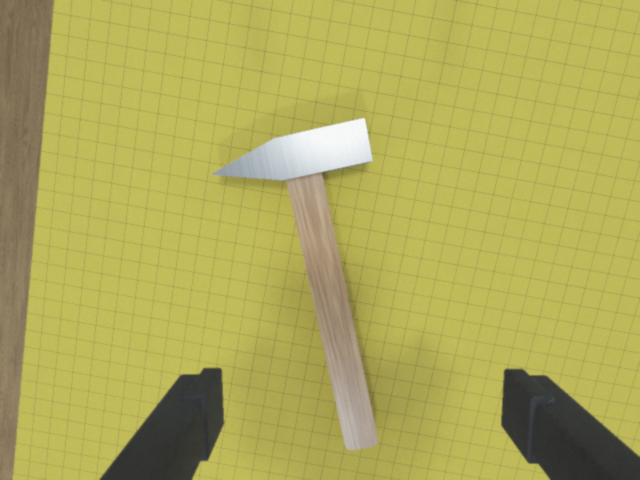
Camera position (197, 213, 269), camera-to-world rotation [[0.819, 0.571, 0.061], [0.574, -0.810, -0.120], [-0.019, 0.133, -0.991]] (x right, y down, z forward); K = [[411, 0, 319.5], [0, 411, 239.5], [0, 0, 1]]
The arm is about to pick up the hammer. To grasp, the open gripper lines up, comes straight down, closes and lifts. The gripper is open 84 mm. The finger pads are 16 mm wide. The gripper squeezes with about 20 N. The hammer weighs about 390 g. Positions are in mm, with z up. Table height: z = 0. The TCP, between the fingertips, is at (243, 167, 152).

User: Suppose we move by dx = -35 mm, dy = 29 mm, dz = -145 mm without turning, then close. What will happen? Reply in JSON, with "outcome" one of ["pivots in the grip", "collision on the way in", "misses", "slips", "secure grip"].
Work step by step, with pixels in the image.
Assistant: Open fingertips: (259, 215) and (390, 215)
Their height above the table: 7 mm
Way in: clear.
The fingers overlap it by 11 mm from their tips.
Width at the pads: 27 mm
Once gripped, the pads press on it head-on.
Weight: about 390 g
Center of mass: (308, 174), 26 mm horizontally from the middle of where it's gripped
The pads can hold that.
Answer: {"outcome": "secure grip"}

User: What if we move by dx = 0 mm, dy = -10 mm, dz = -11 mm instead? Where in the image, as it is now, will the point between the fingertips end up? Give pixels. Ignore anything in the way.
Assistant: (341, 402)

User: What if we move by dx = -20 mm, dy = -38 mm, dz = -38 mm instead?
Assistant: (258, 394)

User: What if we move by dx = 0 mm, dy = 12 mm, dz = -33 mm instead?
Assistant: (373, 328)
